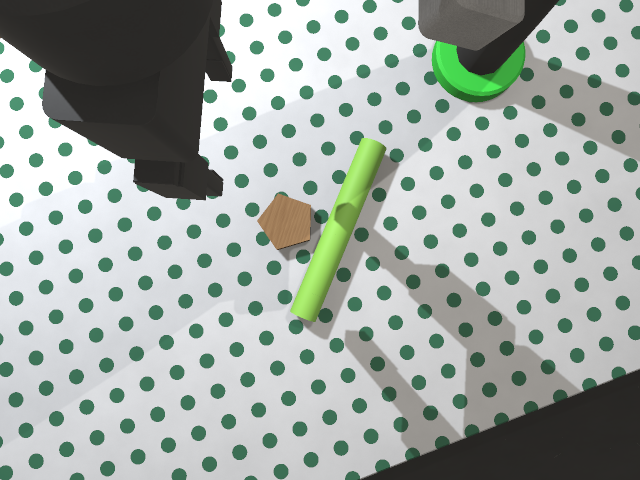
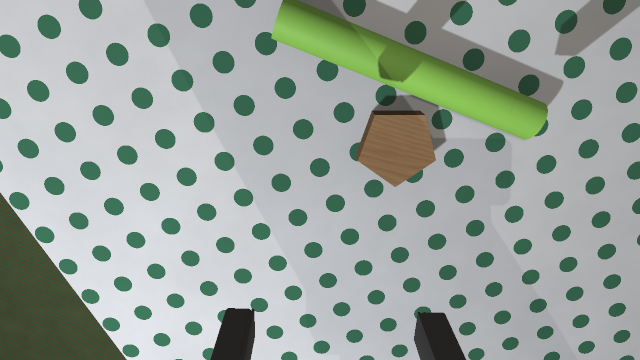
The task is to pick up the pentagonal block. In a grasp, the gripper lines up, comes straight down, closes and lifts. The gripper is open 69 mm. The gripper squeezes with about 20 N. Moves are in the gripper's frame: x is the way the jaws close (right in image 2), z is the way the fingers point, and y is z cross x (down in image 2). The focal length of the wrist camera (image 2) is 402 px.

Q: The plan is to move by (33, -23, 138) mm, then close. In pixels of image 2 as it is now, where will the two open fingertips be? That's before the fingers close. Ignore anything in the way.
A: (325, 167) and (419, 170)

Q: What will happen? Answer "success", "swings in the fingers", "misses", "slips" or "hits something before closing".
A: hits something before closing
